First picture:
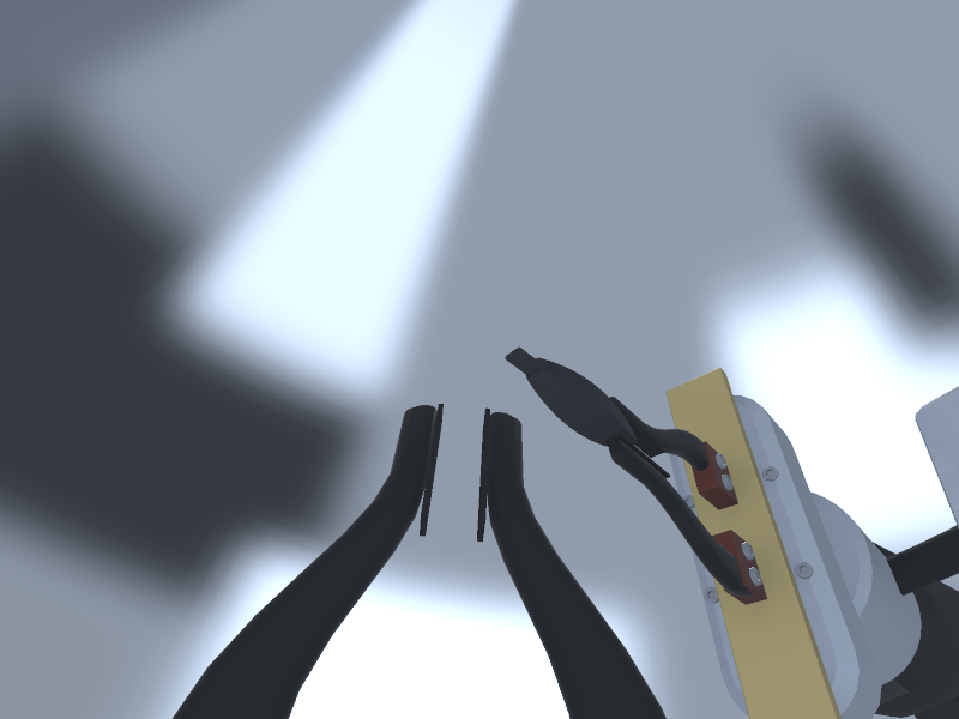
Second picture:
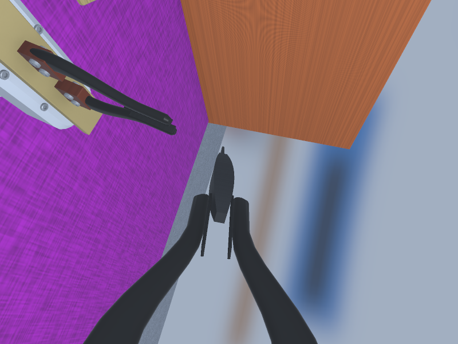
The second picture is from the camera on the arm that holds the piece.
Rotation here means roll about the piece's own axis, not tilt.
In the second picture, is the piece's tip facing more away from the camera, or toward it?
away
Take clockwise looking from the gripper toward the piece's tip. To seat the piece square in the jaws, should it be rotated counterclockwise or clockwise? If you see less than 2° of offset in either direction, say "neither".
counterclockwise
